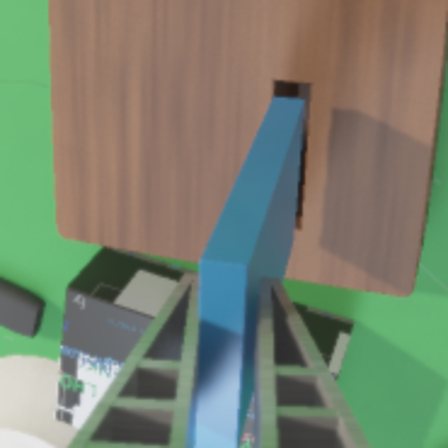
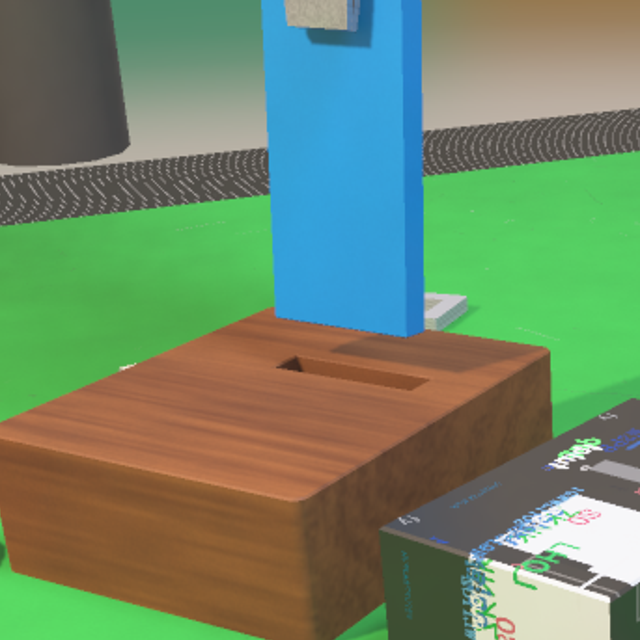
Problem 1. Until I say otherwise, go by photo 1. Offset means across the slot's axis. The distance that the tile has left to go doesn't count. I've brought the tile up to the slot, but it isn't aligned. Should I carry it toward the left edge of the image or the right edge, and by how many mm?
The left edge, 1.3 mm
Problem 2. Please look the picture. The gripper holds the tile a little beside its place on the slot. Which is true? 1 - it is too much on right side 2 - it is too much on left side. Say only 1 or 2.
1
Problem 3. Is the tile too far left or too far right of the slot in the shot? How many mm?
Right, 1.3 mm
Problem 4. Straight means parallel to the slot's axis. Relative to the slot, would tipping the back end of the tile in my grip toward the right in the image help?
No
